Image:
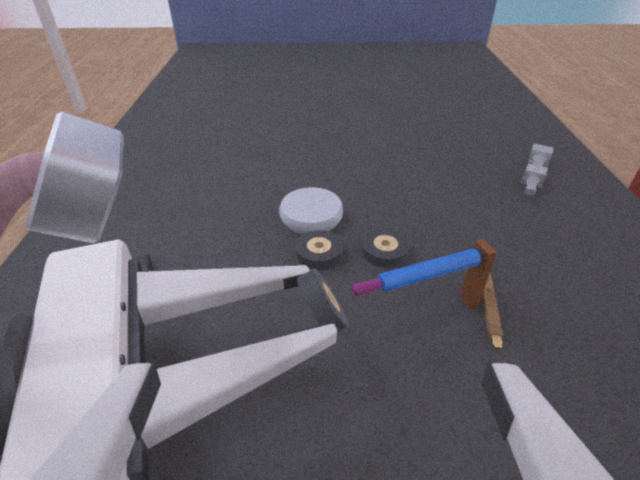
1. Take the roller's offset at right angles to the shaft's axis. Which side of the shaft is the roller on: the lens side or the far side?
the lens side
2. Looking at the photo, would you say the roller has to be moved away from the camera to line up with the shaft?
Yes
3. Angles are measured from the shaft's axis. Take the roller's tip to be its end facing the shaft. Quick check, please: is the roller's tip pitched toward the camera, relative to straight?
Yes
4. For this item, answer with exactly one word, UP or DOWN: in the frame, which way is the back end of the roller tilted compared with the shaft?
DOWN
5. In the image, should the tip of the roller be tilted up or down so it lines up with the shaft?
down
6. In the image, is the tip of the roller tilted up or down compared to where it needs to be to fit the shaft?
up
